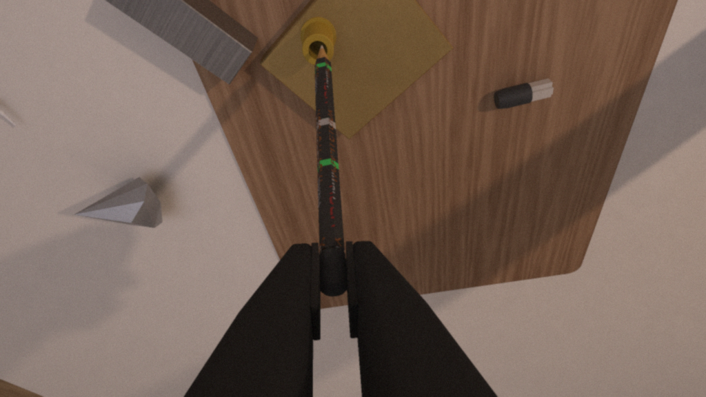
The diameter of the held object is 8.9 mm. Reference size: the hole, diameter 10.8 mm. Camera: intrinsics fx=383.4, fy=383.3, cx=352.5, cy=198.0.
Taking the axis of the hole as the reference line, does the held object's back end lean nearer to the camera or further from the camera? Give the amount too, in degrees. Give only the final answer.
11° further
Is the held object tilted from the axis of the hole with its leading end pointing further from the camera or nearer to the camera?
nearer
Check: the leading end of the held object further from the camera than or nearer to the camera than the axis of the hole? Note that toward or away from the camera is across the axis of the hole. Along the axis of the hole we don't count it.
nearer
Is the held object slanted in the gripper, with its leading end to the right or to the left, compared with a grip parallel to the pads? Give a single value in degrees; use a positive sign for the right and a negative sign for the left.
-1
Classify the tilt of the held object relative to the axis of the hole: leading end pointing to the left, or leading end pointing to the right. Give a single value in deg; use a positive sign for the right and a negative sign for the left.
-2
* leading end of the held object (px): [321, 46]
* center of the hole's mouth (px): [317, 50]
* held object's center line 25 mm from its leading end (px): [323, 72]
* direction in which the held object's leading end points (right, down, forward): [-0.08, -0.78, 0.62]
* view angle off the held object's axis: 30°
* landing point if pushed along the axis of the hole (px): [321, 43]
